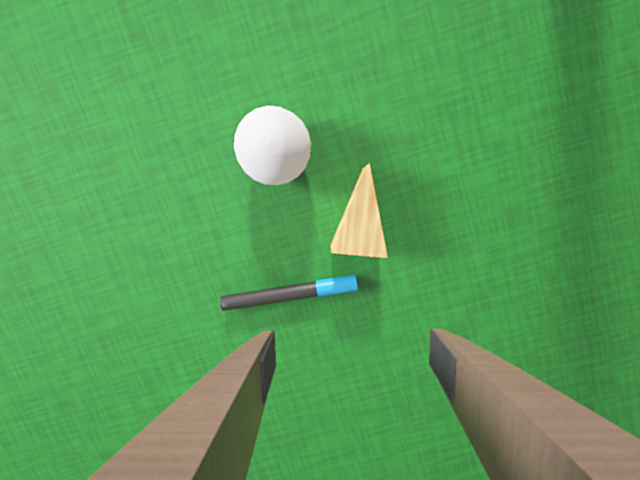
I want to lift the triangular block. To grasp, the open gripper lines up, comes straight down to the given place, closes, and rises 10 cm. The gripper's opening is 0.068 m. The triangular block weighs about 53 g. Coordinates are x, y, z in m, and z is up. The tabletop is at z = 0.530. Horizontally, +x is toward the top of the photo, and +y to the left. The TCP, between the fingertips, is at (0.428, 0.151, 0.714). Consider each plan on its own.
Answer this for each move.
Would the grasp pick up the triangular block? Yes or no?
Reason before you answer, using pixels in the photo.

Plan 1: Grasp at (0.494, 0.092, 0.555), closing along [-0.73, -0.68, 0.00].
Open fingertips: (378, 170) and (426, 225)
Their height above the table: 0.025 m
Way in: a finger hits the triangular block at (370, 172).
Answer: No

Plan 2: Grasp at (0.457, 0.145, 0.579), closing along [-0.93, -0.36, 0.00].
Open fingertips: (332, 203) and (359, 276)
Their height above the table: 0.049 m
Way in: clear.
Between the pads: nothing. They close 0.005 m short of it.
Answer: No

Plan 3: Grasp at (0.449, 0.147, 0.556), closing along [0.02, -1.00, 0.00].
Open fingertips: (306, 246) and (378, 245)
Their height above the table: 0.026 m
Way in: a finger hits the triangular block at (383, 239).
Answer: No
